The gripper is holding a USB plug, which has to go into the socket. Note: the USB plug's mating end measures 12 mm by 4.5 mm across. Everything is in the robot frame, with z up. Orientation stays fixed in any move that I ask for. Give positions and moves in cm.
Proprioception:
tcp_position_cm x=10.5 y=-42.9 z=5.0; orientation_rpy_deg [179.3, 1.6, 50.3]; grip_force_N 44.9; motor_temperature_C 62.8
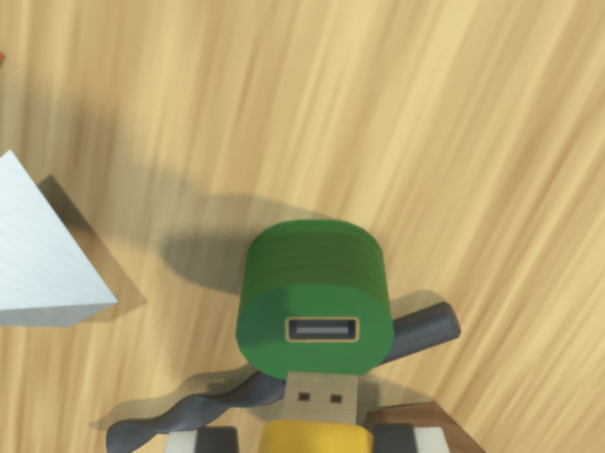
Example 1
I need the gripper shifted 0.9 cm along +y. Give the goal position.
x=10.5 y=-42.0 z=5.0
